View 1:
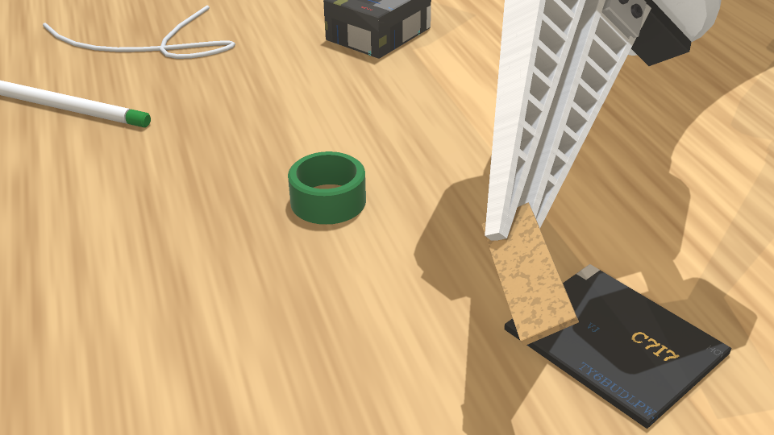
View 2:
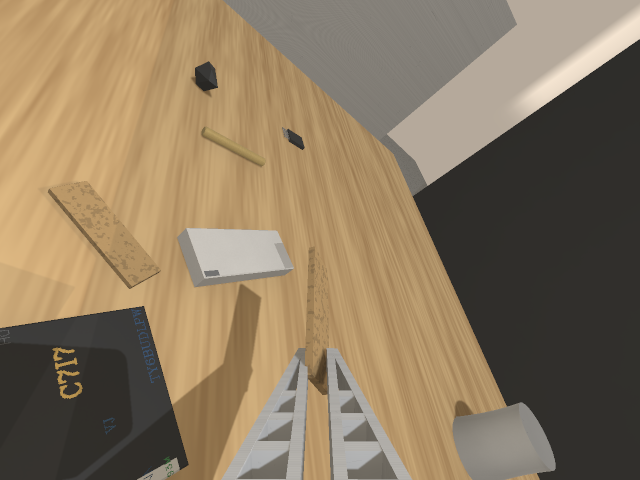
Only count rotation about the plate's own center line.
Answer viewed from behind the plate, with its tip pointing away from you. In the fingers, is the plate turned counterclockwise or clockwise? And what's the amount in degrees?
Counterclockwise, 20°
